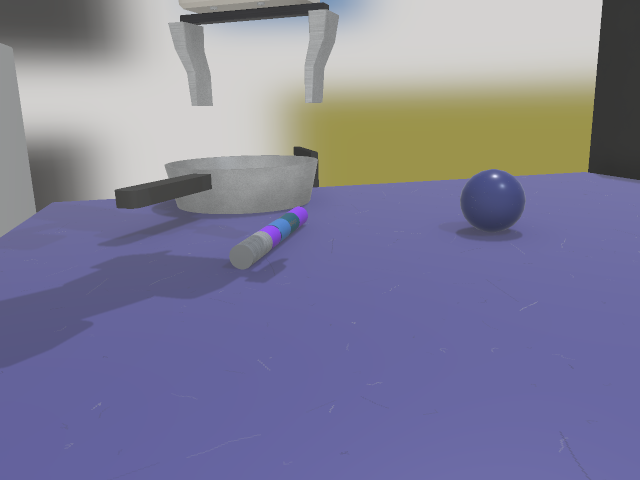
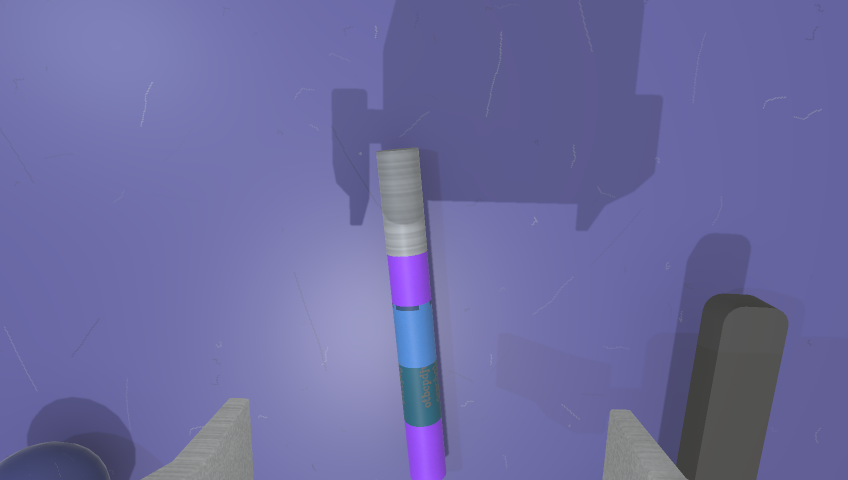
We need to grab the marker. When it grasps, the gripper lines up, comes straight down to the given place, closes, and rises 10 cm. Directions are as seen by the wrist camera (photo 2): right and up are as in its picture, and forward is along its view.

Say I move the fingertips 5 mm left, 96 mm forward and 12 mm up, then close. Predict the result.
It's held firmly, and lifts cleanly.
